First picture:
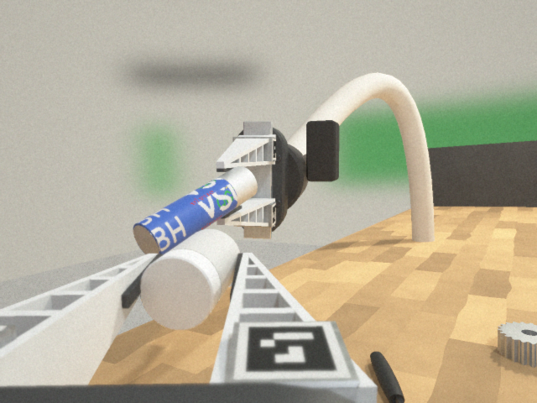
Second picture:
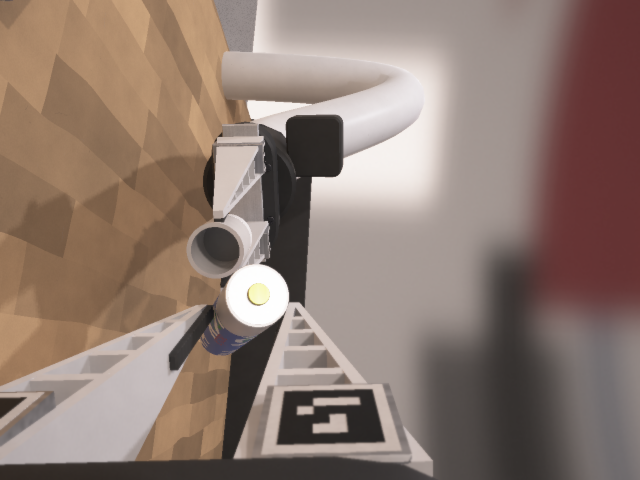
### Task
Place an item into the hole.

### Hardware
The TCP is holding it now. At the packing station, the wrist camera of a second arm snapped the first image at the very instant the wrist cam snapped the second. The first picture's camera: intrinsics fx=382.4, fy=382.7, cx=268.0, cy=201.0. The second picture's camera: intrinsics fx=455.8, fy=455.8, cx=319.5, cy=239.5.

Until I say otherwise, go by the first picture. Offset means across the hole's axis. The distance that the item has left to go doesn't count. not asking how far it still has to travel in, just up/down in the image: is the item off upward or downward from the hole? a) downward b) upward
b
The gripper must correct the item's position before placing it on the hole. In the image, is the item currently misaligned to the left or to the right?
To the left
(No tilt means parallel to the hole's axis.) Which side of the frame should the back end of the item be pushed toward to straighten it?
Left
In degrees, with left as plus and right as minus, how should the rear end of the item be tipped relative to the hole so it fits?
+28.2°
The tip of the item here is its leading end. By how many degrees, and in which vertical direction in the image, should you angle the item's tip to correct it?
18.4° up
